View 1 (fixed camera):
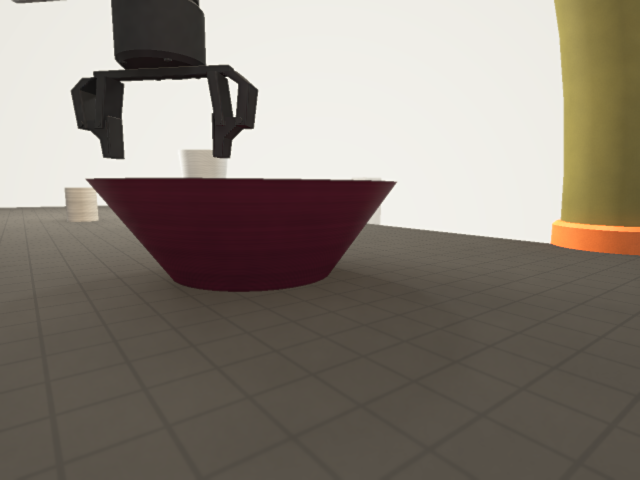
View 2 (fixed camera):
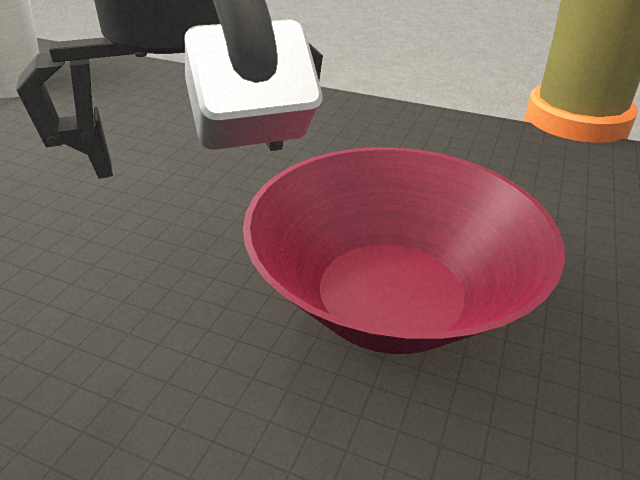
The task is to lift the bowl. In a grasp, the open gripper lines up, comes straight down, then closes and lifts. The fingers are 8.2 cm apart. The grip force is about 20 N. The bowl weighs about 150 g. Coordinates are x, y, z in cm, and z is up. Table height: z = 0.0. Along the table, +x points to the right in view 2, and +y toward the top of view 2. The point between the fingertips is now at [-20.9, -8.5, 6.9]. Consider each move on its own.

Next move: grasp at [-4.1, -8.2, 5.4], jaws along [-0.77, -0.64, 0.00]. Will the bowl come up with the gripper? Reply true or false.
false

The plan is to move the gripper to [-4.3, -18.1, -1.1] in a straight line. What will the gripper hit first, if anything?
The bowl
